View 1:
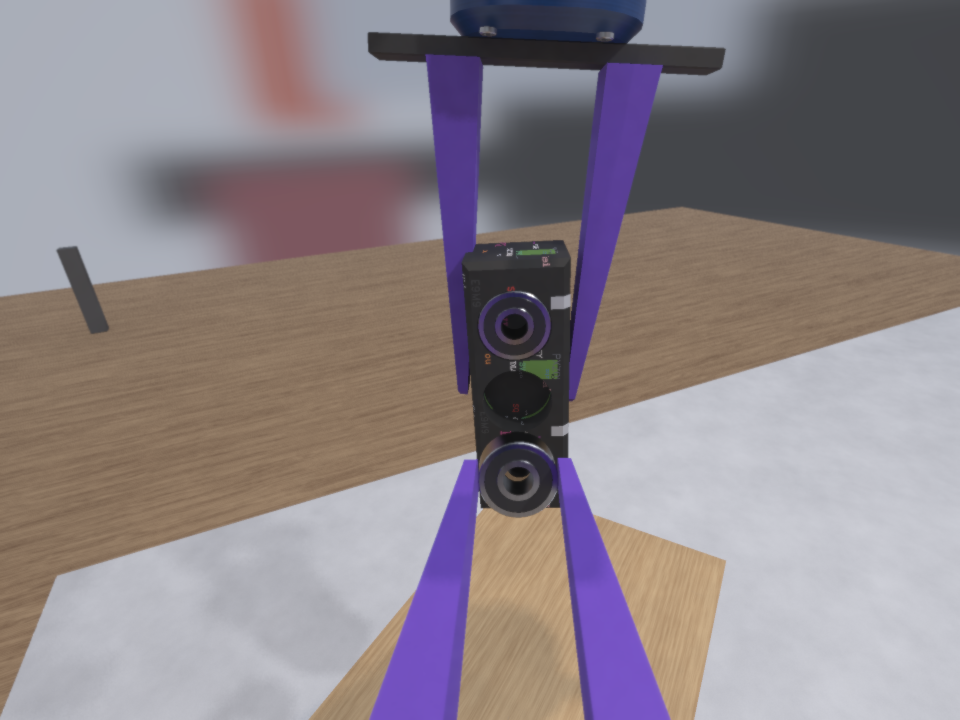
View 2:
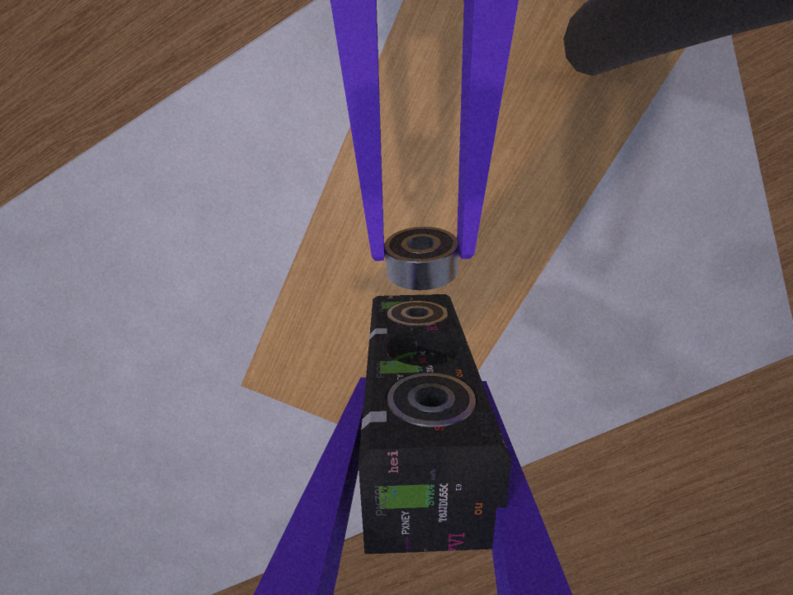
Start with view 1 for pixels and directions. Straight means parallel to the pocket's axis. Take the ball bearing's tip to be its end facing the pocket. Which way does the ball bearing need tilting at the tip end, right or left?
Right
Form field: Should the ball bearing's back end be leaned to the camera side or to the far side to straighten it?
The back end should be leaned 14° to the far side.
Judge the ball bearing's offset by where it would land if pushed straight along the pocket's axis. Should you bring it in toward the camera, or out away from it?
In toward the camera
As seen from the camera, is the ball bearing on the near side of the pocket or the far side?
far
